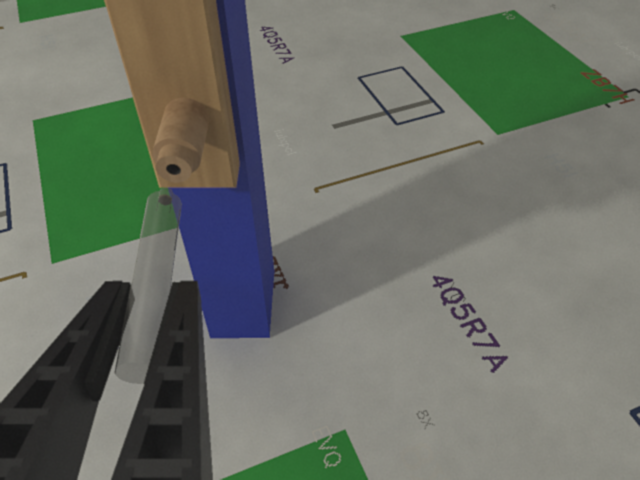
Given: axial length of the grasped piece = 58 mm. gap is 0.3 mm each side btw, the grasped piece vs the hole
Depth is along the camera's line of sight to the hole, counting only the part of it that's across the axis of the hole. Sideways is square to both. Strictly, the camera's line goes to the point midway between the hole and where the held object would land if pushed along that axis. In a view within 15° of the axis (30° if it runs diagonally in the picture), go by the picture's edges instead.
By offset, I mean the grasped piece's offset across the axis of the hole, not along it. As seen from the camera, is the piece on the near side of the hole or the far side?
far

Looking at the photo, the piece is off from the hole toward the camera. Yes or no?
No

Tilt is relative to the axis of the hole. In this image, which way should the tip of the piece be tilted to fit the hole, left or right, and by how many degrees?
Right, 3 degrees
